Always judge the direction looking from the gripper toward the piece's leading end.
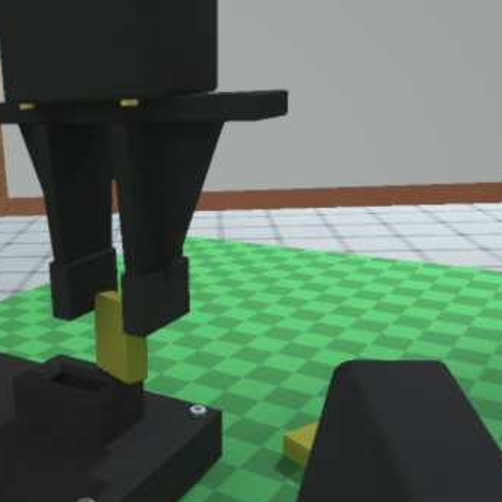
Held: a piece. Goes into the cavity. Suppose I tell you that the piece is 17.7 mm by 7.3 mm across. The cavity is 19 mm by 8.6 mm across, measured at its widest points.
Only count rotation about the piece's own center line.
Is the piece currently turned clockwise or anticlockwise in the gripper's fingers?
clockwise
